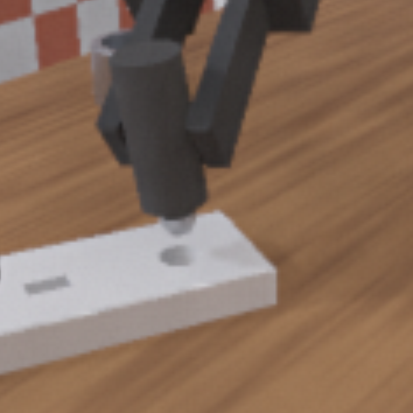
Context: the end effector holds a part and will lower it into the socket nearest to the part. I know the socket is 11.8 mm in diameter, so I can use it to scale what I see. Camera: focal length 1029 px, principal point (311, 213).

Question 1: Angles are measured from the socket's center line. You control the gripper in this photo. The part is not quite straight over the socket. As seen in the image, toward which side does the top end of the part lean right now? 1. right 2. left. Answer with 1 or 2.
2
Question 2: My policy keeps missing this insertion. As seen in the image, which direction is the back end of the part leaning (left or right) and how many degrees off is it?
Left, 8 degrees
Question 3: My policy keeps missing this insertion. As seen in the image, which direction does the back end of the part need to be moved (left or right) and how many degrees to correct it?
Right, 8 degrees
